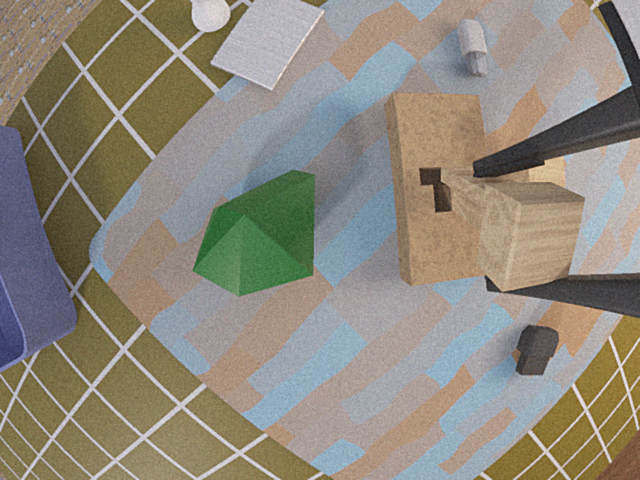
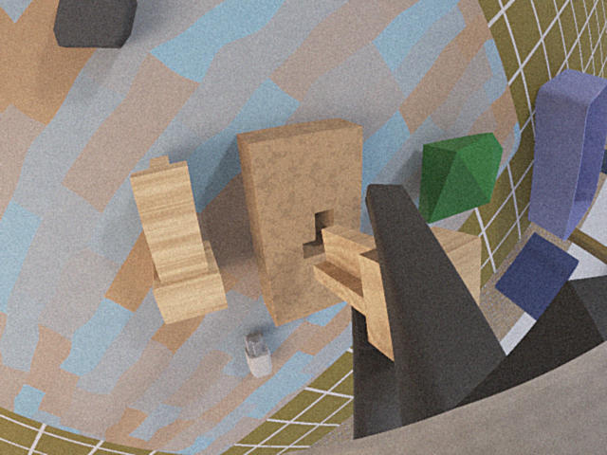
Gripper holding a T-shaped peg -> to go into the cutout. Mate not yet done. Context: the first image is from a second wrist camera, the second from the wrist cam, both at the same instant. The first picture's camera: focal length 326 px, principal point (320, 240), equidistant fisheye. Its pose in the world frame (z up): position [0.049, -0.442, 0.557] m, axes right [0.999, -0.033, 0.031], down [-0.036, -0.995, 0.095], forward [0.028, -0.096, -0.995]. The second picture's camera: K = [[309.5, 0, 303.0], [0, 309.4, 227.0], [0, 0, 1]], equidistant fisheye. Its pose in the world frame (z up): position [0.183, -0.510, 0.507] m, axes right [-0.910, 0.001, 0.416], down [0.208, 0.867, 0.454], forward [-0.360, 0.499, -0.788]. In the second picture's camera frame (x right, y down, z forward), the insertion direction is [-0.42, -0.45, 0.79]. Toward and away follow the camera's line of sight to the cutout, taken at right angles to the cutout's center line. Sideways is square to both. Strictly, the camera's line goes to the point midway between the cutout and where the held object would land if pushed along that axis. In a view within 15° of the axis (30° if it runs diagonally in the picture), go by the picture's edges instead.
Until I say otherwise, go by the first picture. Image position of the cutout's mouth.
(442, 189)
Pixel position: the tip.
(460, 187)
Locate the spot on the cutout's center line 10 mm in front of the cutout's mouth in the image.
(449, 188)
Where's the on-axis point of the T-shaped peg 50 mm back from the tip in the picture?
(517, 224)
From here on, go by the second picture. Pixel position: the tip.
(333, 249)
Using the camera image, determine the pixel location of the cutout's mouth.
(324, 232)
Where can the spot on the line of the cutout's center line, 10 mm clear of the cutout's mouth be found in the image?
(334, 242)
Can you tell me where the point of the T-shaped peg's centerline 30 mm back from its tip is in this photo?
(371, 268)
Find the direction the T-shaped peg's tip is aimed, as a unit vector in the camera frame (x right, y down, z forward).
[-0.38, -0.16, 0.91]
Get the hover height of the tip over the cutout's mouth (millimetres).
15.0 mm
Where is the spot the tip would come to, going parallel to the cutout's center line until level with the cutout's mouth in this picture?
(318, 234)
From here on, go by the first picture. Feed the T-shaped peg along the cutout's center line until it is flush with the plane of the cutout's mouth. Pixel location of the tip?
(448, 189)
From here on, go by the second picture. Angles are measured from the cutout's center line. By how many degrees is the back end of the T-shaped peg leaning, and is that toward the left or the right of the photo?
11°, toward the right.
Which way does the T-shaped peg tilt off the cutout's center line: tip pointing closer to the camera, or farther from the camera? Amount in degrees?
farther, 15°
